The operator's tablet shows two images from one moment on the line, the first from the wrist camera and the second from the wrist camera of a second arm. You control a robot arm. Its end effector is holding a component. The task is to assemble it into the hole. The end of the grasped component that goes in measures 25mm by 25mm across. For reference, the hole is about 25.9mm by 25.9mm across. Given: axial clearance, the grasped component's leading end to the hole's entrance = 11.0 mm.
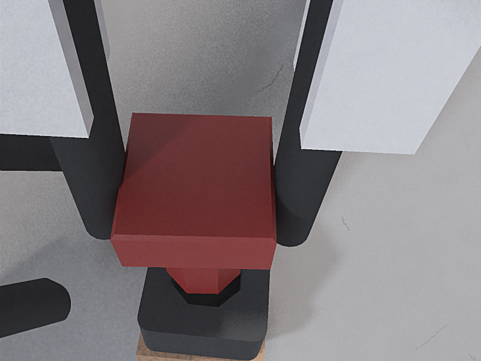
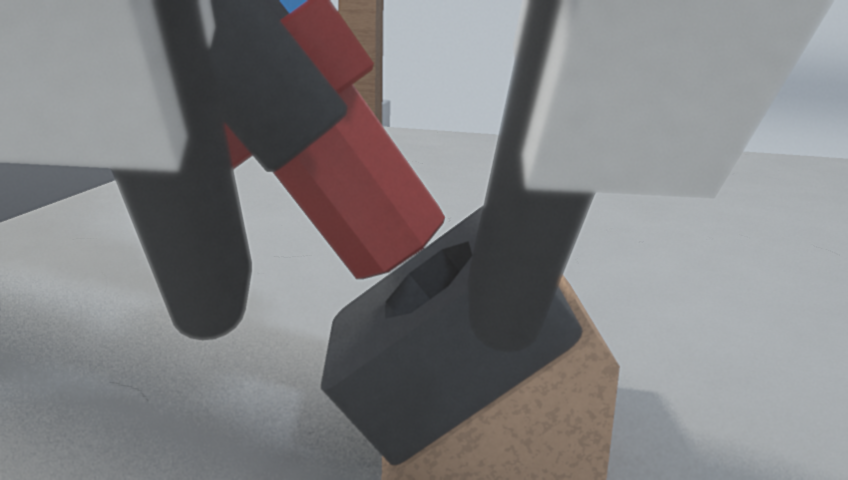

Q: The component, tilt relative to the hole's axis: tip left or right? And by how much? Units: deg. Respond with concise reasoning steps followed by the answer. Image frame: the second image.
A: Tip at (401, 245)
30 mm back along its center line: (324, 142)
If it were straight, that would be at (319, 145)
The difference has a component of 5.8 px right
At about 4.46 px/mm, that's 5.8 / 4.46 = 1.3 mm
Its tail end leans asin(1.3 / 30) = 2° that way, so its tip points left
Answer: left, 2°
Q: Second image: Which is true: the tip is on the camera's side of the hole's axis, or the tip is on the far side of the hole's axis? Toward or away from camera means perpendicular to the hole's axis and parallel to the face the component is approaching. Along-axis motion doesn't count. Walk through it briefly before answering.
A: The second image: tip at (401, 245), hole at (427, 279)
The first image: tip at (204, 259), hole at (207, 271)
Let g be the gap along the axis, d the offset away from the second image's camera, and s the offset to the right in the second image
s ≈ 0.3 mm
In the second image it looks 10.0 mm out along the axis: 0.95 g + 0.31 d = 10.0
In the first image it looks -1.3 mm across the axis (right is positive): 0.99 d + 0.11 s = -1.3
Solving: g = 11.0 mm, d = -1.3 mm
Answer: camera's side
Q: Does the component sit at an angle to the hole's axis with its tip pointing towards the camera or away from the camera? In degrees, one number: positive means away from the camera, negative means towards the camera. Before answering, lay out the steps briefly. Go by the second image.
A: If it were straight, the component would be seen about 75° from end-on
It's seen about 73° from end-on
Its tail end leans 75 - 73 = 2° towards the camera, so its tip points away from the camera
Answer: 2
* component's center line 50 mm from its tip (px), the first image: (199, 183)
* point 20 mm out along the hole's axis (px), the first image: (208, 247)
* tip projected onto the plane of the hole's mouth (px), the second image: (429, 279)
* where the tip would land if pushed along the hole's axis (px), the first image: (204, 272)
